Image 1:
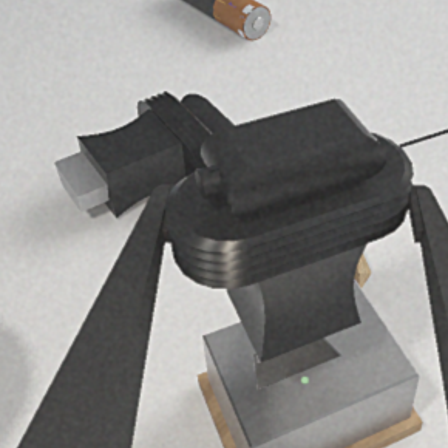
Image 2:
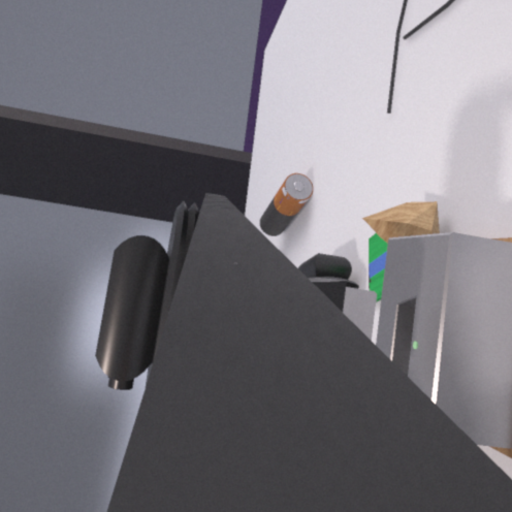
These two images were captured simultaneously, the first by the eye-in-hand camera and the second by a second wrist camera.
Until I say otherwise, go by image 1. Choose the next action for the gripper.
It's lined up and straight, so guide it straight in.
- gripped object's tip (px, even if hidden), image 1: (292,333)
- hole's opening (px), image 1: (292,356)
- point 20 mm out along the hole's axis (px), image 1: (292,313)
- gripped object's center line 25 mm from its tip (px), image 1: (292,274)
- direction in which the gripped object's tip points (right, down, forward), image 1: [-0.01, 0.76, 0.65]
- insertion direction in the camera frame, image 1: [-0.01, 0.76, 0.65]
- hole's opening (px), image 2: (401,340)
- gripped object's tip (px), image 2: (364,335)
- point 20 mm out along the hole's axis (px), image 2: (335,331)
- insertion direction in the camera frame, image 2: [0.97, 0.17, 0.17]
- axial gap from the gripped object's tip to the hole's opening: 11.4 mm
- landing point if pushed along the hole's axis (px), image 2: (401,340)
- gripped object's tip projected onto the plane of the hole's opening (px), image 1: (292,356)
